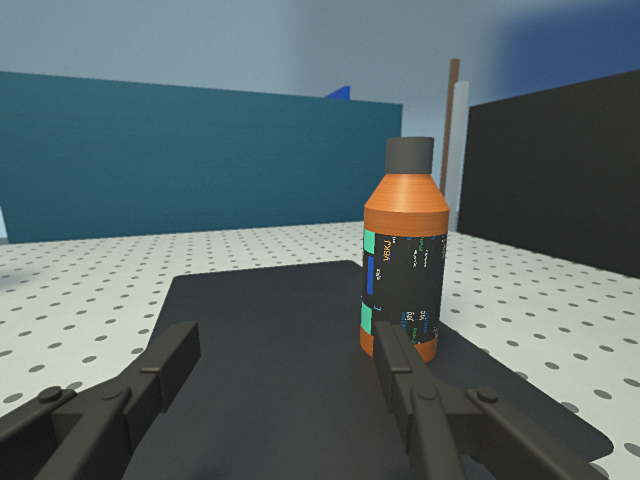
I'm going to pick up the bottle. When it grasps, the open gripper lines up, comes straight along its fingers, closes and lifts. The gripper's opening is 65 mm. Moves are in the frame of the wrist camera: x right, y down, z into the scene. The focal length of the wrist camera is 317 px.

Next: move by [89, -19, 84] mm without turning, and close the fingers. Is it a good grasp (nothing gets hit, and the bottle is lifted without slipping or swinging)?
No.

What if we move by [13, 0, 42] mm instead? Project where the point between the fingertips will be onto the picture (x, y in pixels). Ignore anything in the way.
[320, 313]

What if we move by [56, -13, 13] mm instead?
[425, 299]
